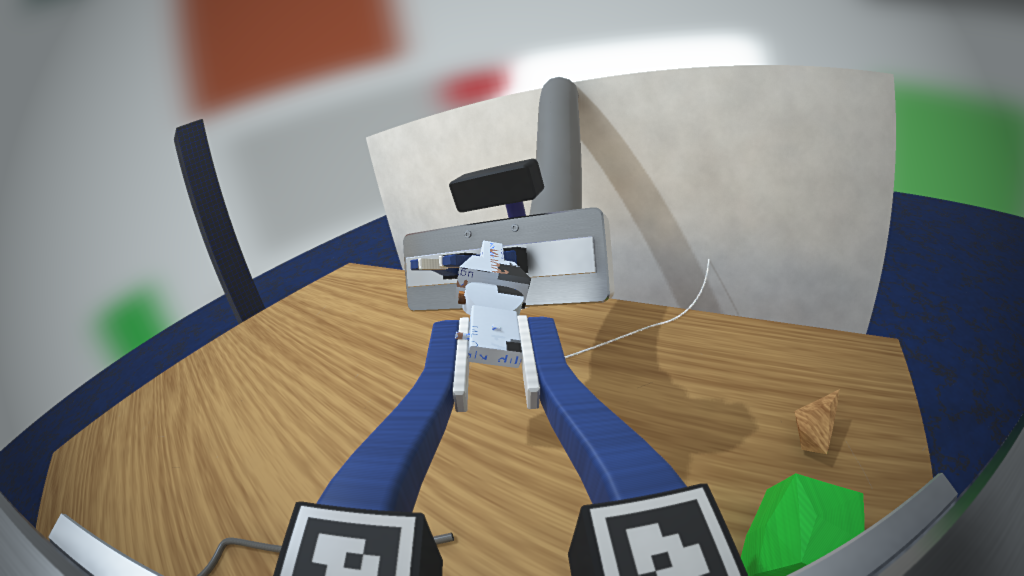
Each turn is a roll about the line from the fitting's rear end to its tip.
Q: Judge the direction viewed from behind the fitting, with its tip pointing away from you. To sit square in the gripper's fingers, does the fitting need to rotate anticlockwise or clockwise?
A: Anticlockwise
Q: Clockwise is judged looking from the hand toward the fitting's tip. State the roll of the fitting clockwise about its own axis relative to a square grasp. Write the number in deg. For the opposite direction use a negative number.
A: 12.3
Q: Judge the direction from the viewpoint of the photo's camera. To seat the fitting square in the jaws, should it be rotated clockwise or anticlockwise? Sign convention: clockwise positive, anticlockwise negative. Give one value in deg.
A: -12.3
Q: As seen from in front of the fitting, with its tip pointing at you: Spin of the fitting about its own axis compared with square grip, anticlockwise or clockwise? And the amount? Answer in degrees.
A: Anticlockwise, 12.3°
